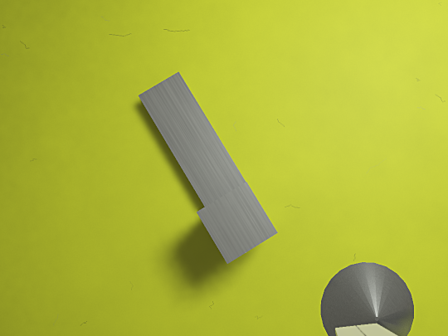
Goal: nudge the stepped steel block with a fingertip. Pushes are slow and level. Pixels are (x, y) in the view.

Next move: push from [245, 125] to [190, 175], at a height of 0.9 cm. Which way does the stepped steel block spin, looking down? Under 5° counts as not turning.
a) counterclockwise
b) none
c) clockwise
a
